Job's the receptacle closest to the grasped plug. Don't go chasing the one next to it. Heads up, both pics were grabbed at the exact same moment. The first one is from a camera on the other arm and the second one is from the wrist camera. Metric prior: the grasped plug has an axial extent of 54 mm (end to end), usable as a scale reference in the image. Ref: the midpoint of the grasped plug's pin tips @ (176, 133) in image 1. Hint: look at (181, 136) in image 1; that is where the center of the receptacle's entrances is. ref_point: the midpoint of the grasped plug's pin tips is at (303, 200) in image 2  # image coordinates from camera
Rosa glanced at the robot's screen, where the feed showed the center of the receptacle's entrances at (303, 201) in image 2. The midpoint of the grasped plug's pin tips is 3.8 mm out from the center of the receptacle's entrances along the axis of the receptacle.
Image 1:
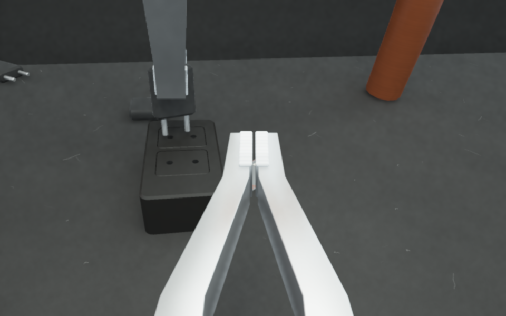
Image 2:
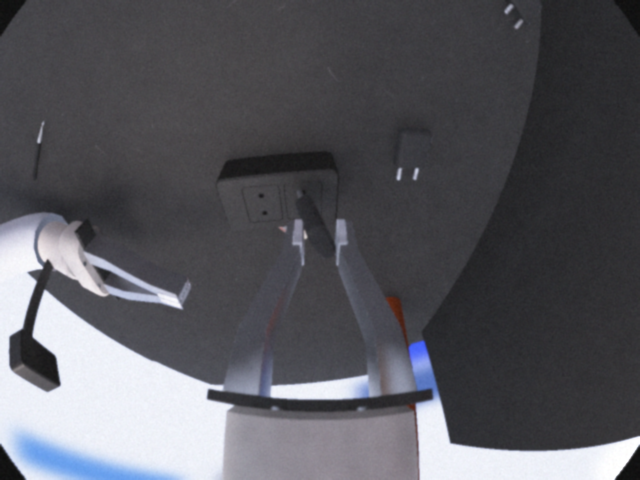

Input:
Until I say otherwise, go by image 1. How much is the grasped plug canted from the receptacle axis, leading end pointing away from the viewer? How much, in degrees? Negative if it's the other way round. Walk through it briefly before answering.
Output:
If it were straight, the grasped plug would be seen about 58° from end-on
It's seen about 69° from end-on
Its tail end leans 69 - 58 = 11° away from the viewer, so its leading end points toward the viewer
So: -11
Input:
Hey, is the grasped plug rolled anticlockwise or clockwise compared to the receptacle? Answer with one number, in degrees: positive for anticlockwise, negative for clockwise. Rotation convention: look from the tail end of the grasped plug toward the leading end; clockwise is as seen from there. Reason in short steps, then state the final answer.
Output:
Across its leading end, its midline runs from (162, 135) to (189, 130)
Matched to the receptacle, that would run from (162, 134) to (190, 132)
So it's rolled about 21° anticlockwise
So: +21
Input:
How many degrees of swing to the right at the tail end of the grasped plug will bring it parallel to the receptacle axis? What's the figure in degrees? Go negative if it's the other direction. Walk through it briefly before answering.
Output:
Leading end at (176, 133)
20 mm back along its center line: (174, 109)
If it were straight, that would be at (175, 111)
The difference has a component of 0.7 px to the left
At about 1.29 px/mm, that's 0.7 / 1.29 = 0.5 mm
Its tail end leans asin(0.5 / 20) = 1° that way, so its leading end points to the right
So: +1
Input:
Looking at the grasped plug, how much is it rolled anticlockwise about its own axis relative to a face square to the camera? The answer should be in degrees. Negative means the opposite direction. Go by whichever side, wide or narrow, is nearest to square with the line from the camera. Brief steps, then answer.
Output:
Across its leading end, its midline runs from (162, 135) to (189, 130)
Square to the camera, that would run from (162, 134) to (190, 132)
So it's rolled about 18° anticlockwise
So: +18
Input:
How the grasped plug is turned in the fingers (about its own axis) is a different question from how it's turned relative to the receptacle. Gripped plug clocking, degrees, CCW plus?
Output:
+21°
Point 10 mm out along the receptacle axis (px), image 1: (181, 126)
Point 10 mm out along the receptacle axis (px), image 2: (304, 208)
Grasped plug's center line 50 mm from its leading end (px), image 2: (322, 241)
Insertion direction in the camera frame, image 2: [-0.10, -0.73, 0.68]
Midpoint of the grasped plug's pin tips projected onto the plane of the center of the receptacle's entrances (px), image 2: (303, 197)
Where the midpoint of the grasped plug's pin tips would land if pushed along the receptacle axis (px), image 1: (176, 137)
